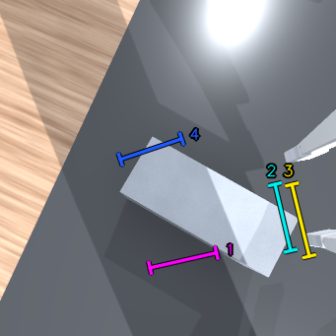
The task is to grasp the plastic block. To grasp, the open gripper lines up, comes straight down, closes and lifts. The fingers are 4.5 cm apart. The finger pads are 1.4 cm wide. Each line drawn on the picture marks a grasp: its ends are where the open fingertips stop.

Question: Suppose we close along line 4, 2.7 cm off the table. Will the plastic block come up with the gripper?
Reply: No.
